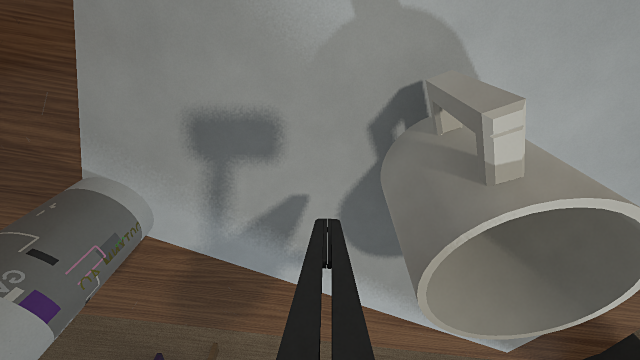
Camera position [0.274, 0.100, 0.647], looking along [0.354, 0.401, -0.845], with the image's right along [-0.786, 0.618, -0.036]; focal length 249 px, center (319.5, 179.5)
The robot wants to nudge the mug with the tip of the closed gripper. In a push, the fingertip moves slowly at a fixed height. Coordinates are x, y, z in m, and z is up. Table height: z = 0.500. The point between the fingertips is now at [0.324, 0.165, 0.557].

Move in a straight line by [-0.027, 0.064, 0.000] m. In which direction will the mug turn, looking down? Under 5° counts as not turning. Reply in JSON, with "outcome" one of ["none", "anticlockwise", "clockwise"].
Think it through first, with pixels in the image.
The push goes from [327, 222] to [438, 271].
In the image, it goes mostly right.
The center of mass is at [466, 196]. Projected to the push's height, it's at [486, 221].
The push's line passes below the center of mass.
Pushing right, below the center of mass, turns it counterclockwise.
Answer: {"outcome": "anticlockwise"}
